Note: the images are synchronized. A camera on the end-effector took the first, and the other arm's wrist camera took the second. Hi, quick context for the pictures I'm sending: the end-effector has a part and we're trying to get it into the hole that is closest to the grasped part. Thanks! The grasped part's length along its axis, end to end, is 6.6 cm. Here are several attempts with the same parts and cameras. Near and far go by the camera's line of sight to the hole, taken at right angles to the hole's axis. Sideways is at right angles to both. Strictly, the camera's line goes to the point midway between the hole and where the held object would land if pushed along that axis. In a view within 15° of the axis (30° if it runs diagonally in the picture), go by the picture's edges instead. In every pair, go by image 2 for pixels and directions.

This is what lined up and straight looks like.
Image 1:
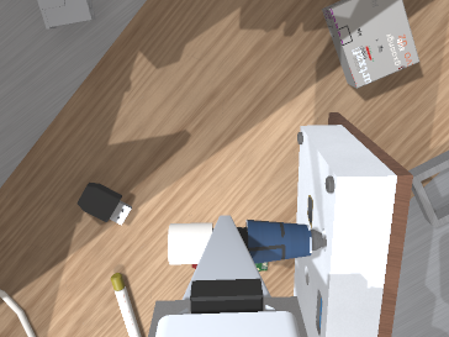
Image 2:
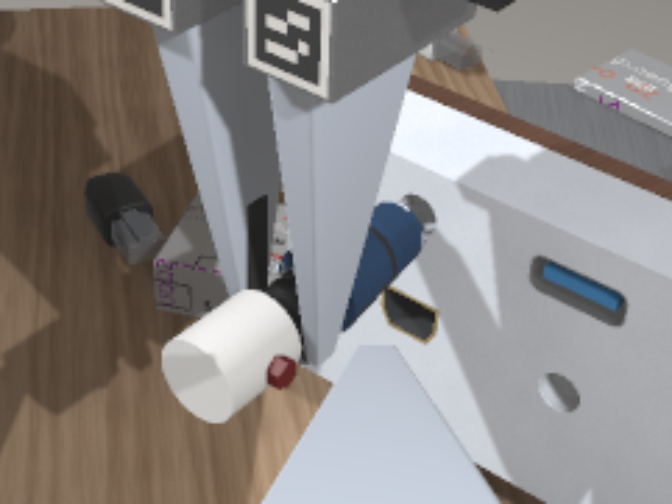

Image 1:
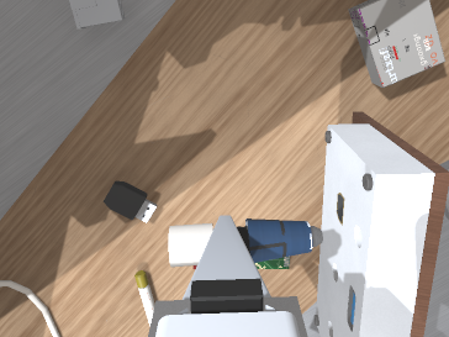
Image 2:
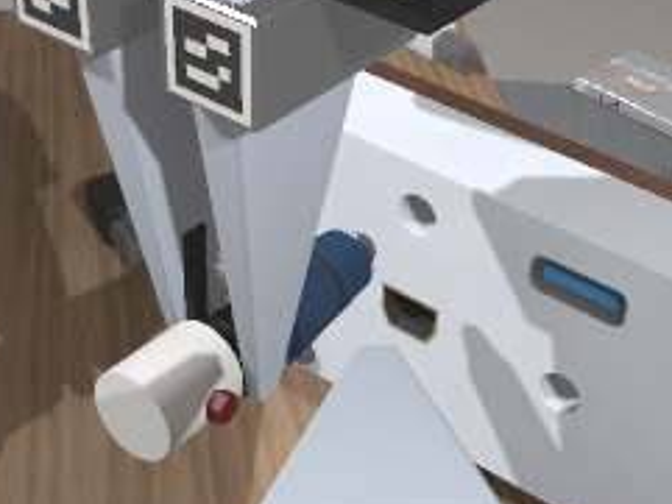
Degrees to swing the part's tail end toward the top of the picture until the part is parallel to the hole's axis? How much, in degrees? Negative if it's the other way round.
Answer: -0.3

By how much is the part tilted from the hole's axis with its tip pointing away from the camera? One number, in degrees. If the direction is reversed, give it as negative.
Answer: 2.6

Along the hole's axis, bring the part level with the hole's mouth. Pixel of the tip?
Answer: (412, 210)

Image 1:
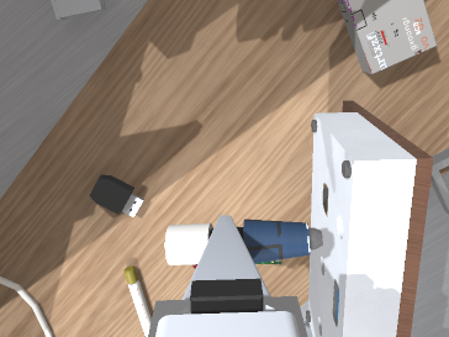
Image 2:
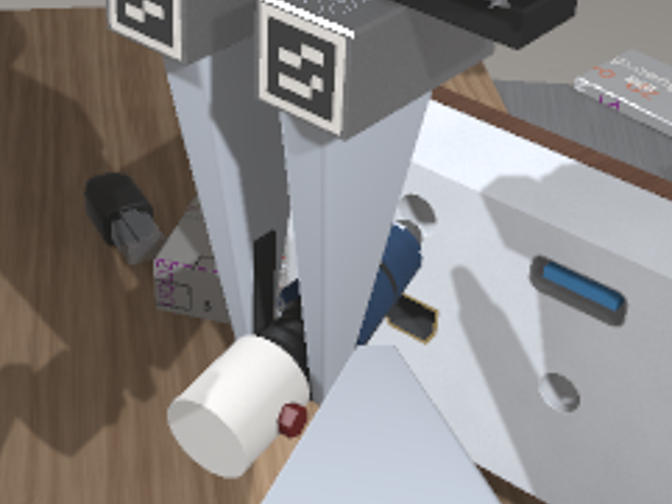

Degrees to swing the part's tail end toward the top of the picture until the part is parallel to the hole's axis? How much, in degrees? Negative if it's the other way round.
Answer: 6.1

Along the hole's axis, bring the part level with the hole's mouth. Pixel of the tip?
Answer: (432, 214)

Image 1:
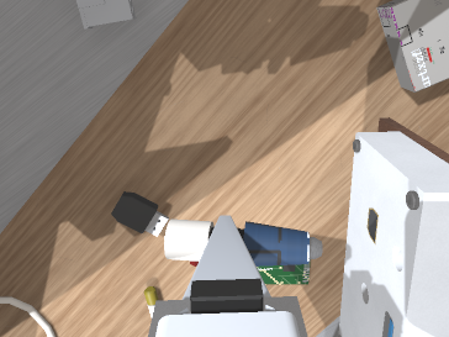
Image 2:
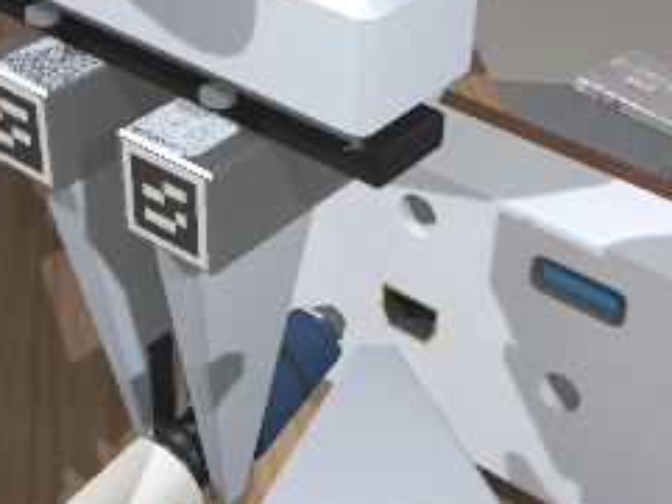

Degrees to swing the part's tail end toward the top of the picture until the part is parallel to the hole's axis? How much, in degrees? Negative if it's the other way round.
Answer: 4.9

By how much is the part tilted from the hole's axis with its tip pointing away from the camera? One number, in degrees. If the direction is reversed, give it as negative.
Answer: -7.4

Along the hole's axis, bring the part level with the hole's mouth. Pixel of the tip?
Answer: (416, 251)

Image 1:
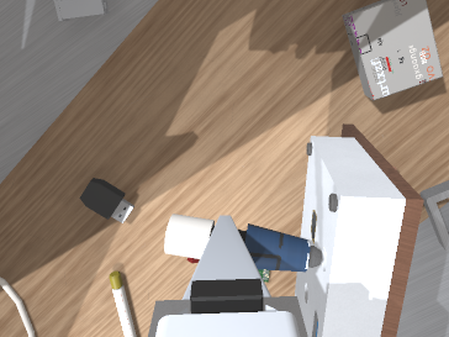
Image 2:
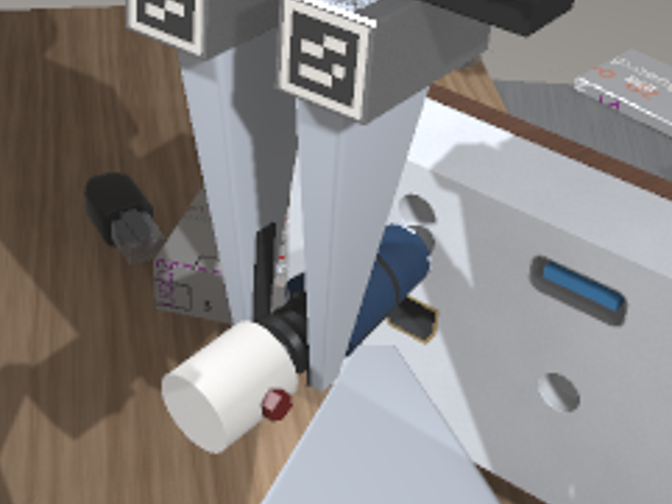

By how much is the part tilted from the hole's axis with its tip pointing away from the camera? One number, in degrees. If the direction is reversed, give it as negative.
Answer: -6.2

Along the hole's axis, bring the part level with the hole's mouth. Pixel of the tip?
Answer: (425, 236)

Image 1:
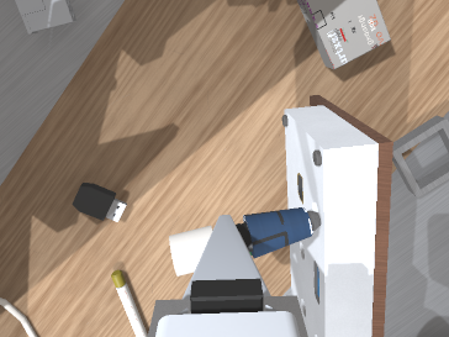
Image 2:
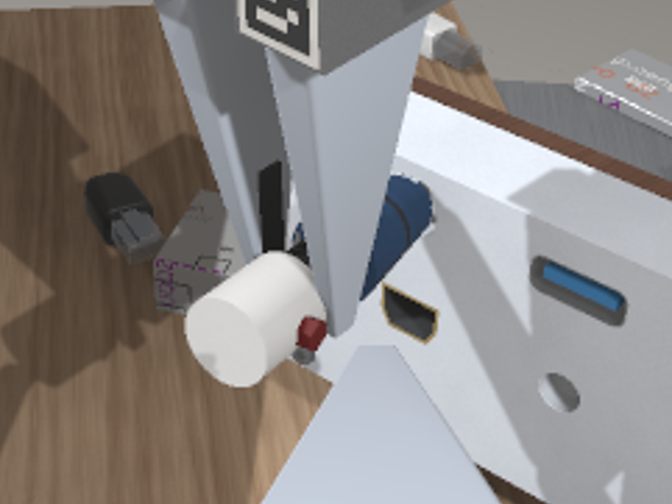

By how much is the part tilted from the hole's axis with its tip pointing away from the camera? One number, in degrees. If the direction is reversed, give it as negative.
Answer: 7.2

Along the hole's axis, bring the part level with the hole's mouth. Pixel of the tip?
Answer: (420, 192)
